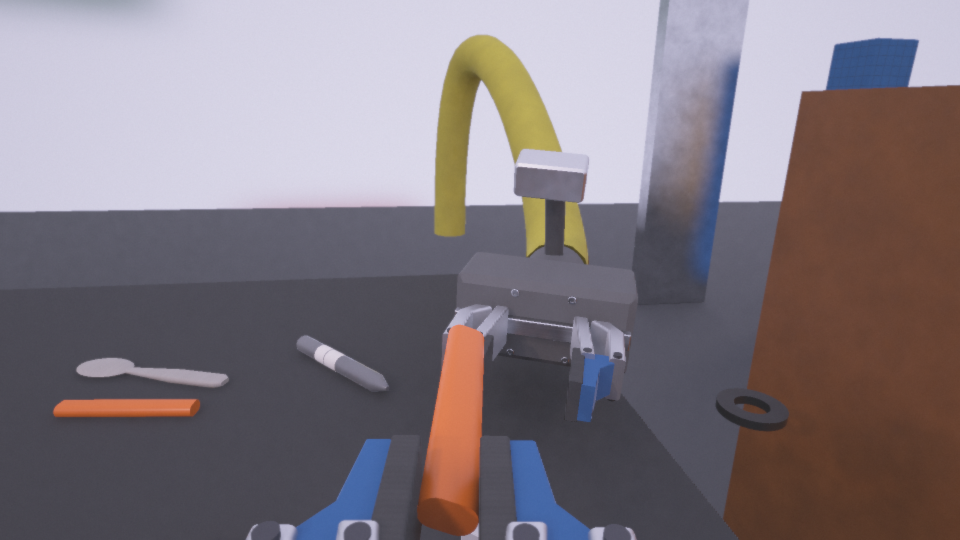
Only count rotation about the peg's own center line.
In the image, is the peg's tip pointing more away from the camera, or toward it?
away
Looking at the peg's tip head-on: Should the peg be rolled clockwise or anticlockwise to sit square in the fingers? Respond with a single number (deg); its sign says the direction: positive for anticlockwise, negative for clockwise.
-20.2
